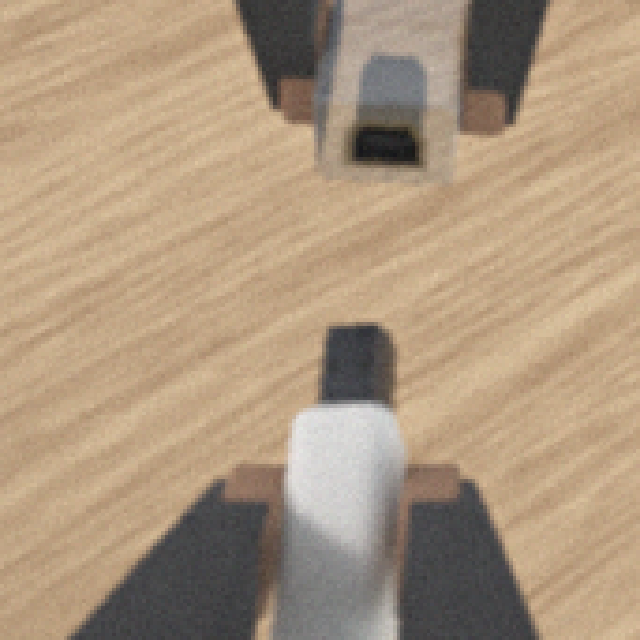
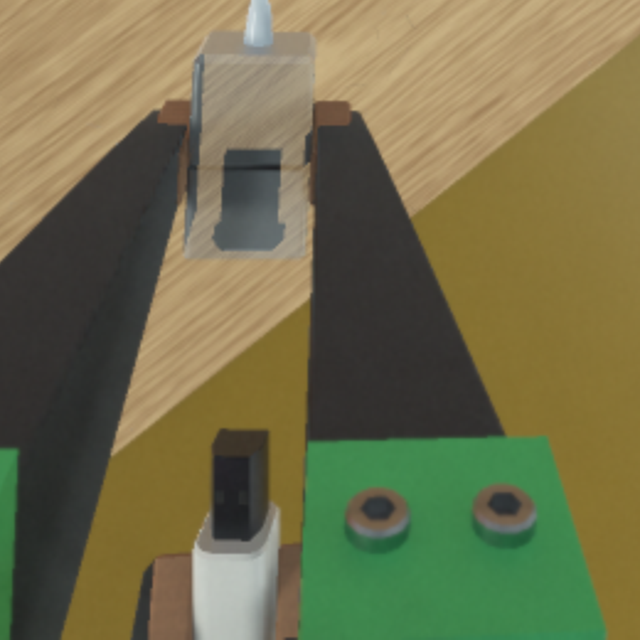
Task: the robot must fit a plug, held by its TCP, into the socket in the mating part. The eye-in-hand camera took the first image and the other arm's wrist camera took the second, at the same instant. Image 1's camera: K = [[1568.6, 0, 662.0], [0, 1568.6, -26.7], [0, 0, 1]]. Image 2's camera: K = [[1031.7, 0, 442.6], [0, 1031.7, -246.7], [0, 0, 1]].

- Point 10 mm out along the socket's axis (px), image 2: (245, 301)
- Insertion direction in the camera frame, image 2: [0.04, -1.00, 0.05]
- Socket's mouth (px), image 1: (385, 145)
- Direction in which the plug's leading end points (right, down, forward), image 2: [-0.01, -1.00, 0.06]
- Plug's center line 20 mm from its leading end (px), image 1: (345, 501)
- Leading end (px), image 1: (358, 338)
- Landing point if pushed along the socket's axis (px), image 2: (248, 241)

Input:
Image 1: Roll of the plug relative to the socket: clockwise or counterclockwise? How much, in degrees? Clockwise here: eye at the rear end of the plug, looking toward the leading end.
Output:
10° counterclockwise

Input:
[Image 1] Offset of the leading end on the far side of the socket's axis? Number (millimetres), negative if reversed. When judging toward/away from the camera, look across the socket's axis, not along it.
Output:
-2.2
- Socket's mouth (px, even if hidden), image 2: (248, 235)
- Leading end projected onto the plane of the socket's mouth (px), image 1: (386, 134)
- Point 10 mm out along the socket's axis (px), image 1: (376, 208)
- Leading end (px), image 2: (238, 442)
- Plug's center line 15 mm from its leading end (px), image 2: (237, 545)
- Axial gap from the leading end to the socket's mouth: 30.0 mm

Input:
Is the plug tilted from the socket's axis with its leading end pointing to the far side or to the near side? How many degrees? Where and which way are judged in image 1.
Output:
2° to the far side

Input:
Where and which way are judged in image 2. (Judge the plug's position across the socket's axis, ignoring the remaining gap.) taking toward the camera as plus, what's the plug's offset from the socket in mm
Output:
+2.2 mm

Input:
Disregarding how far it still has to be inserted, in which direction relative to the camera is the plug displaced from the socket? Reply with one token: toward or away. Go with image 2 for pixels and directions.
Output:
toward

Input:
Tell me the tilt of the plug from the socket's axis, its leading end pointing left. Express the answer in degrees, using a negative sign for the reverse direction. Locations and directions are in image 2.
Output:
3

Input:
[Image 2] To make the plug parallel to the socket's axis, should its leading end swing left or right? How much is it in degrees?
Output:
3° right
